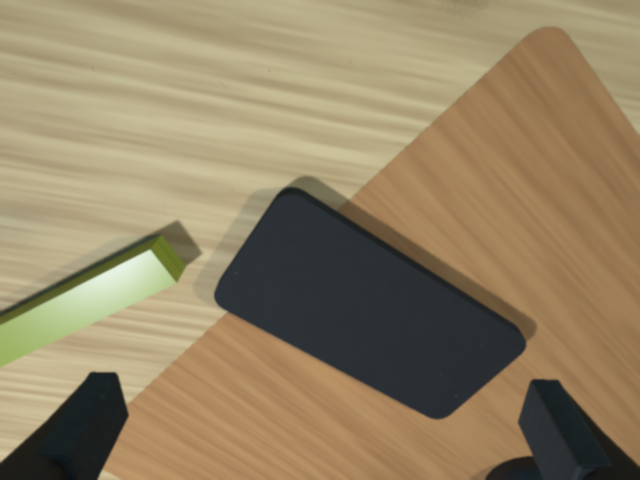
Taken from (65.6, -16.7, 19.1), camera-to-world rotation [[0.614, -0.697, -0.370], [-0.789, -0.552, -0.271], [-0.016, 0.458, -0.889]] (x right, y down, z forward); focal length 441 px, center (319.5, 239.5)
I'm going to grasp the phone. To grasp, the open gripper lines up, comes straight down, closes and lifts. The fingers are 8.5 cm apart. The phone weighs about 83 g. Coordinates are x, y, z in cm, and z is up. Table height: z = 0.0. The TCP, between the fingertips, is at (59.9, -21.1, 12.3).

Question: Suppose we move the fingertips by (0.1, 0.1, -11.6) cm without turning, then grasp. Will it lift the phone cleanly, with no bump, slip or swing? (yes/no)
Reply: no
